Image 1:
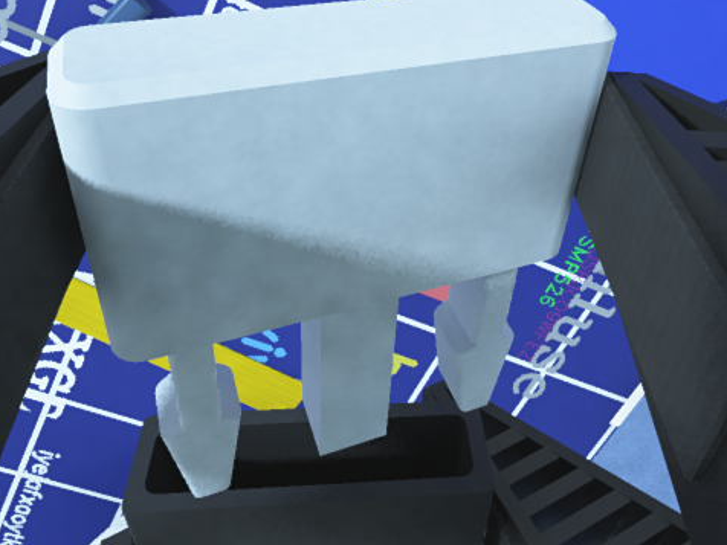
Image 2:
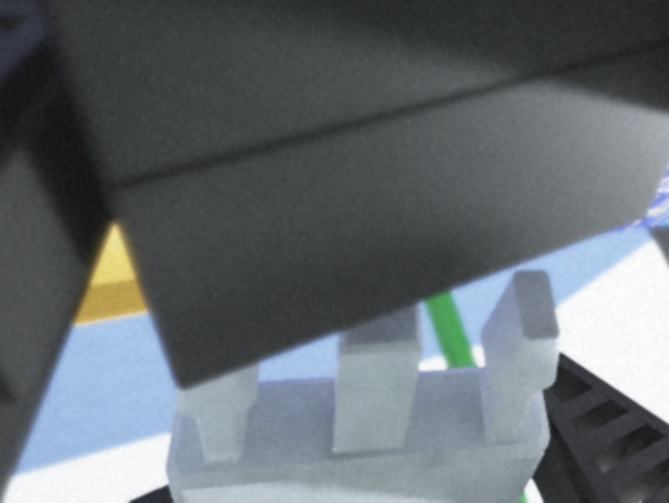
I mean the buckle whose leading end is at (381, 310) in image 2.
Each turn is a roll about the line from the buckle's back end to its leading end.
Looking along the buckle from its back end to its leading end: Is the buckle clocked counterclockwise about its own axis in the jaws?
yes

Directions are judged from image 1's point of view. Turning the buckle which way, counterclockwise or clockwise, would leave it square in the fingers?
clockwise

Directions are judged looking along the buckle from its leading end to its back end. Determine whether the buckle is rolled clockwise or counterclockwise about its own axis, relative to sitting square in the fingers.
clockwise
